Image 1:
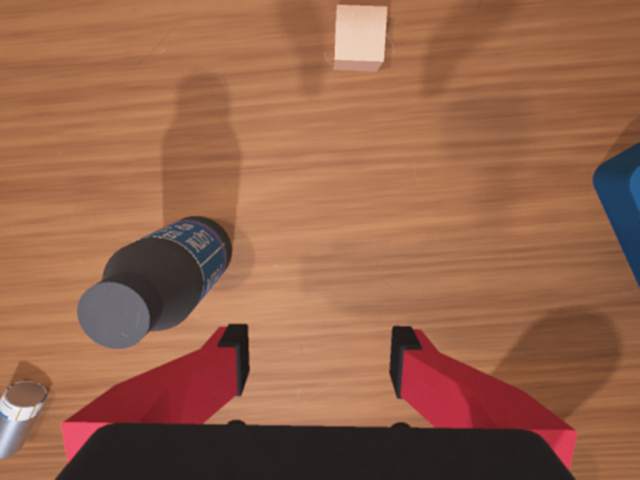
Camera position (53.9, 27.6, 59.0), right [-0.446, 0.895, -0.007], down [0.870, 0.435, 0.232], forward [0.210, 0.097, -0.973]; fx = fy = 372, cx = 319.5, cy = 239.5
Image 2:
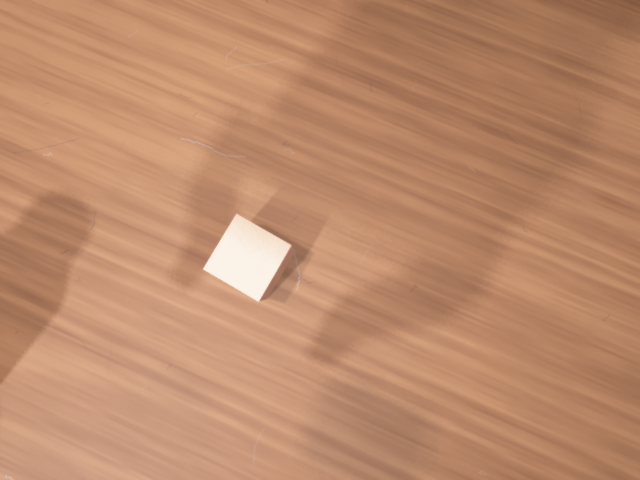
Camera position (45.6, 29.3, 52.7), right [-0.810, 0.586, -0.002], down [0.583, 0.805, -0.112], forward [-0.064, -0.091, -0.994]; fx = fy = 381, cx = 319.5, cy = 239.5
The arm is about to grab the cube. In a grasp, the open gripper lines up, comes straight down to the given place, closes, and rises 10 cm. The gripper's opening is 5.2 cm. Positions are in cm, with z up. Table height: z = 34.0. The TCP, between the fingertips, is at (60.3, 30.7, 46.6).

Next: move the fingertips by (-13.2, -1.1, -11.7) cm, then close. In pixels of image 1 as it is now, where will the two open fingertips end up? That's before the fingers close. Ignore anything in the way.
(359, 60) and (446, 61)

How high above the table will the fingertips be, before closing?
0.9 cm

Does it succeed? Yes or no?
No

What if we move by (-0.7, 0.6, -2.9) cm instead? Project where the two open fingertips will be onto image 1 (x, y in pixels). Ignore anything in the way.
(280, 306) and (398, 308)

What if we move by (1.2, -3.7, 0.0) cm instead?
(142, 332) and (284, 334)
